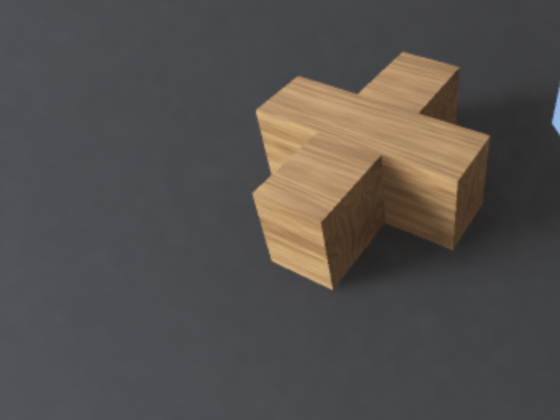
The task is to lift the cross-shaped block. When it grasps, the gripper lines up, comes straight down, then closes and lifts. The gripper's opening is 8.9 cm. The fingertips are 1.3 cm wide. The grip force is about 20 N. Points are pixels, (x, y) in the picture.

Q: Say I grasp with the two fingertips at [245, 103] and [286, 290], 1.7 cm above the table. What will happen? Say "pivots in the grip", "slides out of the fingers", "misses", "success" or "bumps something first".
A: slides out of the fingers
